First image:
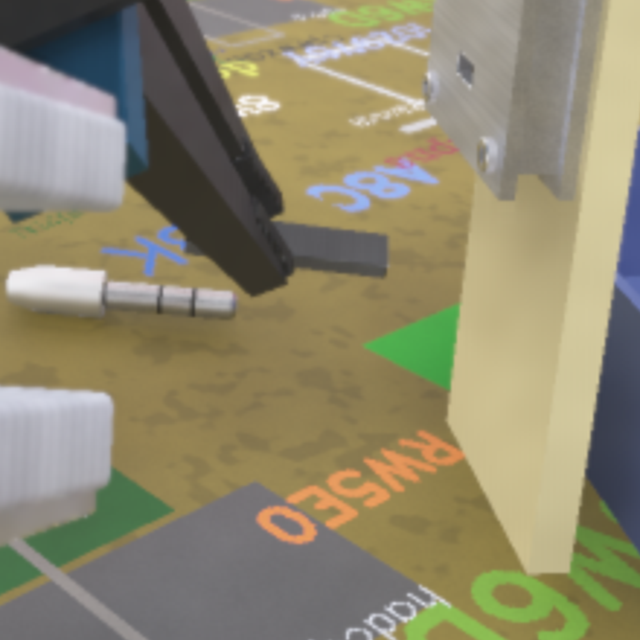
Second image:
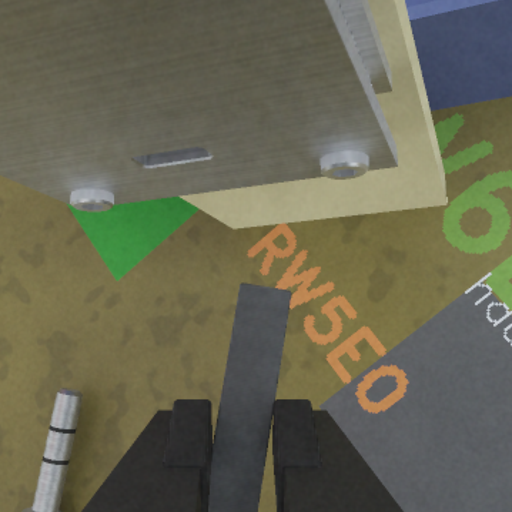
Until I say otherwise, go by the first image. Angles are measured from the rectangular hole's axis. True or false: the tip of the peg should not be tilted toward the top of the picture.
False

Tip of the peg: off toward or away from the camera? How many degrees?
Toward, 8°

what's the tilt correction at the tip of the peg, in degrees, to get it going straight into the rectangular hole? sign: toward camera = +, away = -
-8°

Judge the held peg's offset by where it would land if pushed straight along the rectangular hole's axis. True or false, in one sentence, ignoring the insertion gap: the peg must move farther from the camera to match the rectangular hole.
False, it must not move farther from the camera.

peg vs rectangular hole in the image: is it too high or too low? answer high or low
low

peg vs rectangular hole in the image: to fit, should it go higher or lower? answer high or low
high
